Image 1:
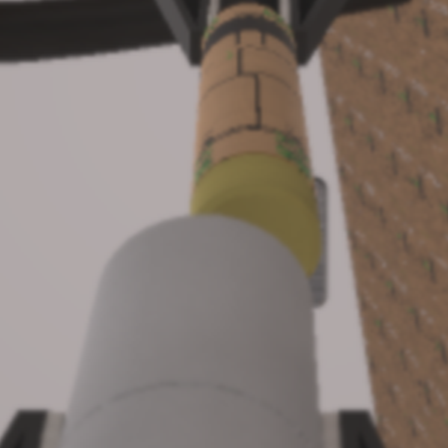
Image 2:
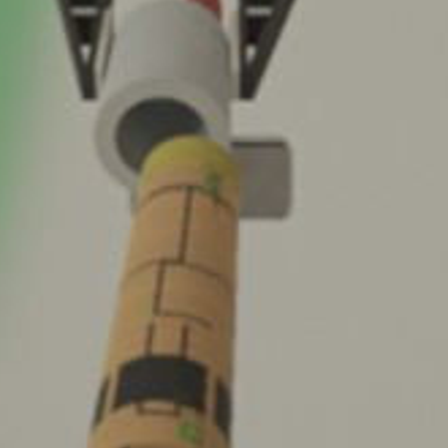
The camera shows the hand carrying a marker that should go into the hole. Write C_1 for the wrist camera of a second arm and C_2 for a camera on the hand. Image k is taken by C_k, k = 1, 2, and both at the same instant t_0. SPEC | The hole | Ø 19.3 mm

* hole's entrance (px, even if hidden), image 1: (204, 310)
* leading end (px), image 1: (255, 248)
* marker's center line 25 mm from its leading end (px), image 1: (252, 170)
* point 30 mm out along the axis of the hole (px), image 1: (214, 197)
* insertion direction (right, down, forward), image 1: [0.00, 0.38, -0.93]
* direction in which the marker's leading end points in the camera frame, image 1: [0.03, 0.34, -0.94]
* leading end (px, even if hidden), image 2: (191, 178)
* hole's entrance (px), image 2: (162, 139)
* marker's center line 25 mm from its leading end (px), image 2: (183, 248)
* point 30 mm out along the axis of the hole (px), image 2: (153, 220)
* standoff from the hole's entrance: 15 mm
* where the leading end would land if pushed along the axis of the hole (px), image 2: (193, 142)
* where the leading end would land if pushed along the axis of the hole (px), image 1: (253, 307)
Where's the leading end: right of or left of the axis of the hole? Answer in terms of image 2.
right
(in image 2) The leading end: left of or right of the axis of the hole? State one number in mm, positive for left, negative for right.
-6
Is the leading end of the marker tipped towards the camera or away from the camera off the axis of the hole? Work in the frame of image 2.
away
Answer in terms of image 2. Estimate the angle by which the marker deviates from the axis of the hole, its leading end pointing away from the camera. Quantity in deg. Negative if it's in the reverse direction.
2
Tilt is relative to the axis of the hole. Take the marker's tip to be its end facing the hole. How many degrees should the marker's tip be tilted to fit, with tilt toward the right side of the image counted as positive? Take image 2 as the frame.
-2°
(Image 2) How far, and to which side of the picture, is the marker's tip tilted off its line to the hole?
2° to the right
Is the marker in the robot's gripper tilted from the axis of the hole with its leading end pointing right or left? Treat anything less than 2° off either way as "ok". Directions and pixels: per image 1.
ok
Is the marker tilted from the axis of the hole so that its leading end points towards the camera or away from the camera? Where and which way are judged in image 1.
towards
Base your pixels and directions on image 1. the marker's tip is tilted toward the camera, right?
yes
